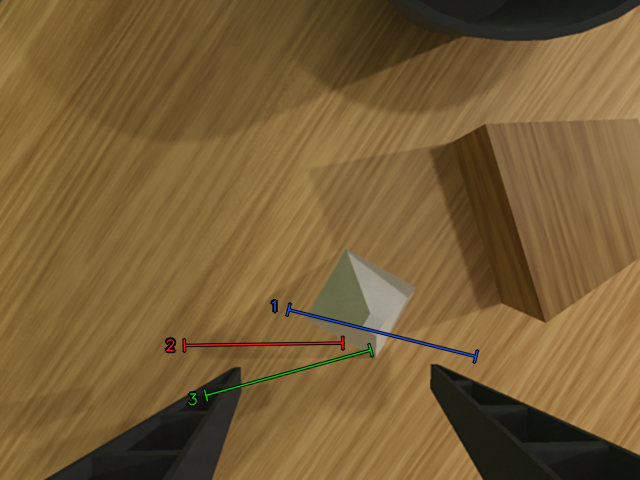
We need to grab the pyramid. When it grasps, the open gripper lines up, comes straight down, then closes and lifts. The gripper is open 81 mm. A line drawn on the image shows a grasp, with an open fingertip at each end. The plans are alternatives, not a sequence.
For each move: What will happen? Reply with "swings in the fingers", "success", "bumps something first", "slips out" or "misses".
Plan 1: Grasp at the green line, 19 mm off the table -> bumps something first
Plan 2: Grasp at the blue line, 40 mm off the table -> misses
